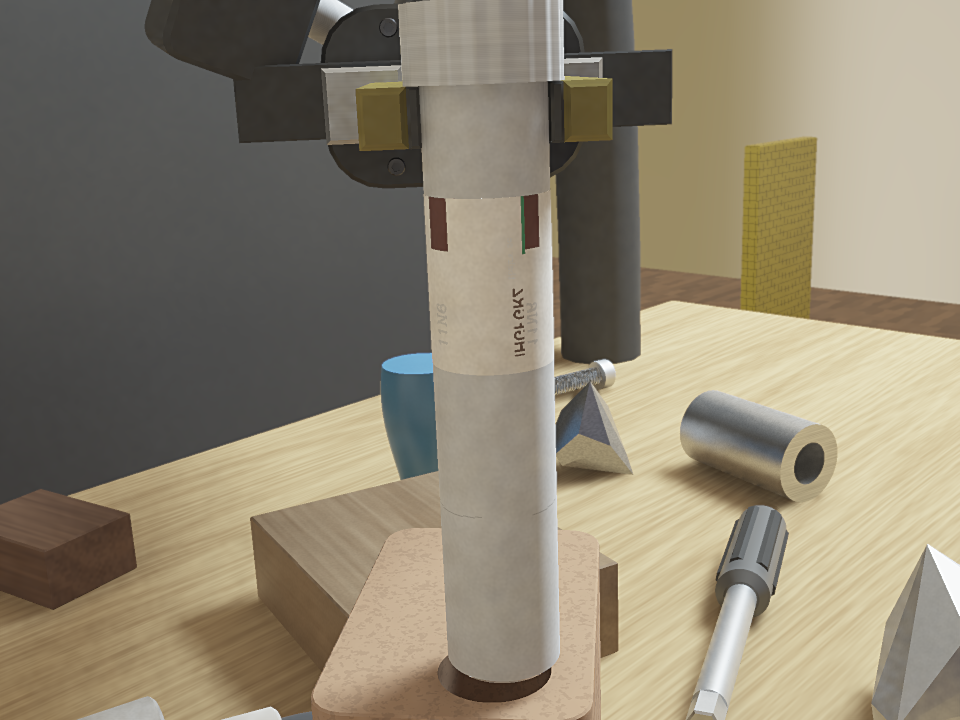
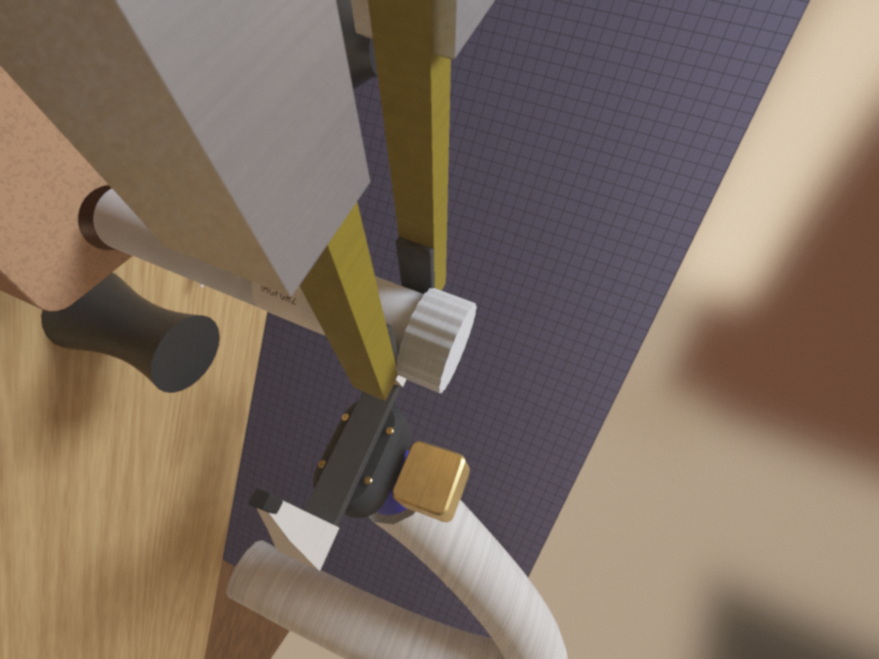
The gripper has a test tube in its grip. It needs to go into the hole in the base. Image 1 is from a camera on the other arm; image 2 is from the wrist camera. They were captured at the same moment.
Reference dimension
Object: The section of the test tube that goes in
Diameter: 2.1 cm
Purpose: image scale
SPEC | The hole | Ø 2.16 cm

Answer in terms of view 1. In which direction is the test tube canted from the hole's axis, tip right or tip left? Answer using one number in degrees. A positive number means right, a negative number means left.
0

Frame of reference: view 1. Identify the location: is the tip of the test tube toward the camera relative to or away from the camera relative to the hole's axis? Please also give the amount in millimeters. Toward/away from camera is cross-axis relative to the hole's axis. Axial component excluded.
away, 0.1 mm
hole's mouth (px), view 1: [494, 670]
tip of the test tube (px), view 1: [504, 655]
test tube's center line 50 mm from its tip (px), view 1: [494, 401]
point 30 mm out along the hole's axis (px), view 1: [488, 523]
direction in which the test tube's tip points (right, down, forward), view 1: [0.04, 0.96, 0.26]
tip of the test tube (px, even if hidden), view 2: [124, 217]
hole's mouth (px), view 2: [112, 218]
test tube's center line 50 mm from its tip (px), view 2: [254, 268]
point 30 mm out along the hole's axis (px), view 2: [188, 248]
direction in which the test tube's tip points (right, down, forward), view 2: [-0.92, -0.36, 0.18]
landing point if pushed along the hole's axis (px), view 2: [117, 214]
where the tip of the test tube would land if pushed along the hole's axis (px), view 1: [504, 669]
